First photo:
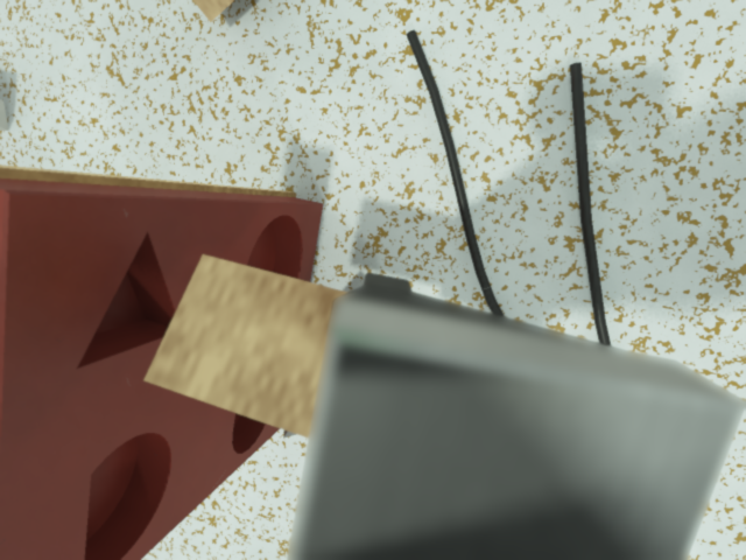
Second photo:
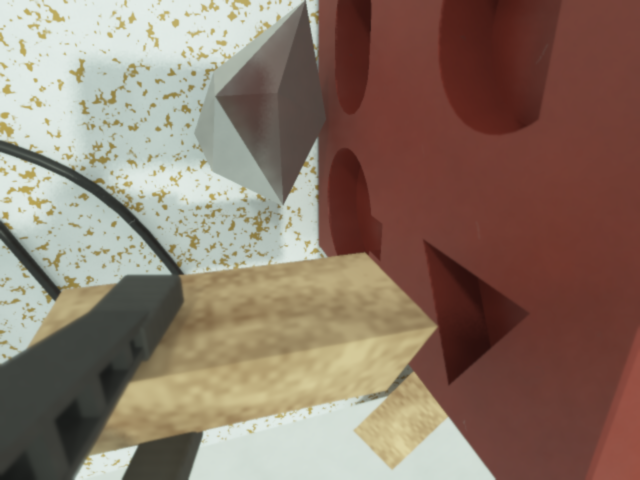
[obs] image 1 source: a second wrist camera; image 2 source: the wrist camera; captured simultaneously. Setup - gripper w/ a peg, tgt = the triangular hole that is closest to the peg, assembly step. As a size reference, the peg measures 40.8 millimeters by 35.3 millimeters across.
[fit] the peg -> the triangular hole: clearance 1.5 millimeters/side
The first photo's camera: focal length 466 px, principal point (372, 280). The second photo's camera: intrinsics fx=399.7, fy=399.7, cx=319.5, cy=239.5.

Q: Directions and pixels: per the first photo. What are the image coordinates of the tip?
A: (194, 325)
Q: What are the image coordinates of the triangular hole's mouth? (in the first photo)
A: (140, 309)
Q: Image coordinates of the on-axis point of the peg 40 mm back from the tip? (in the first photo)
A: (306, 359)
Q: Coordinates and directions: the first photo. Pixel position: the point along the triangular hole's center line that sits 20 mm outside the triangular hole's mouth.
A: (191, 325)
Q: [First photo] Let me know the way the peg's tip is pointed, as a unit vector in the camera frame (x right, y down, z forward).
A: [-0.94, -0.24, 0.24]
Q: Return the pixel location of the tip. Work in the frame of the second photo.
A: (391, 321)
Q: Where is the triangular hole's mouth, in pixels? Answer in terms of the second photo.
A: (459, 311)
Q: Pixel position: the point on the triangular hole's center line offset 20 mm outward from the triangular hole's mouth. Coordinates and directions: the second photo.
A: (395, 322)
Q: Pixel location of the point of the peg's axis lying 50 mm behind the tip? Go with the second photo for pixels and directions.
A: (199, 355)
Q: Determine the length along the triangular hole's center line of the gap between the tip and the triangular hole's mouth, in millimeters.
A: 20.7 mm
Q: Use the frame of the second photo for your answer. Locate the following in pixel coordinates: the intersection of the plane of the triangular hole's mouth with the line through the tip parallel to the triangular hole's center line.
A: (458, 310)
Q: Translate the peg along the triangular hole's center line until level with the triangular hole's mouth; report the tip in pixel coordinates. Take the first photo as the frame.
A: (141, 309)
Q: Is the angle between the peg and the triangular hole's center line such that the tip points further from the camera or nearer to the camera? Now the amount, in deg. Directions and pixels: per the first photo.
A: 0°
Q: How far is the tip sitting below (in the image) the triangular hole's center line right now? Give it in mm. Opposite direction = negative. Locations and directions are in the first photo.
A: -0.3
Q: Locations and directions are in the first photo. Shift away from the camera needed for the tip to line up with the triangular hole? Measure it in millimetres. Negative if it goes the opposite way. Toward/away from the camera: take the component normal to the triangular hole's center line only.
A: -0.7
